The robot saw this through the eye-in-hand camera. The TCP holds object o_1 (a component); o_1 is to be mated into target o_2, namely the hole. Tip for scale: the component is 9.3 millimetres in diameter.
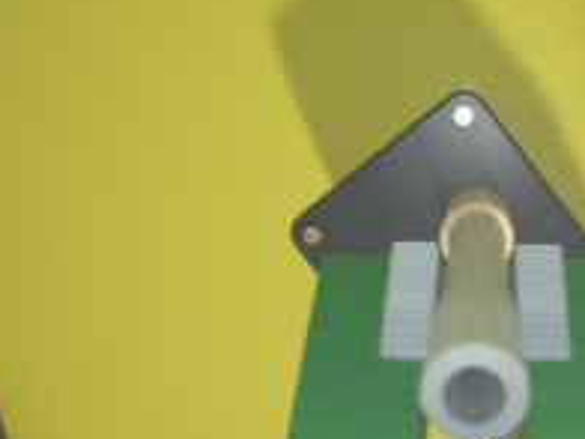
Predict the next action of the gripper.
It's lined up and straight, so guide it straight in.
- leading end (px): [477, 242]
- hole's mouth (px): [476, 239]
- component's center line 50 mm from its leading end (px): [475, 323]
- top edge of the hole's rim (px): [476, 214]
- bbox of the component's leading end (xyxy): [451, 216, 502, 267]

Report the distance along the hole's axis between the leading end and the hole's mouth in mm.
Can't tell exactly from nearly end-on: about 0 to 11 mm. A look from the side would settle it.
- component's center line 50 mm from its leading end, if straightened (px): [475, 323]
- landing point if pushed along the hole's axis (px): [477, 239]
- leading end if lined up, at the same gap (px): [476, 242]
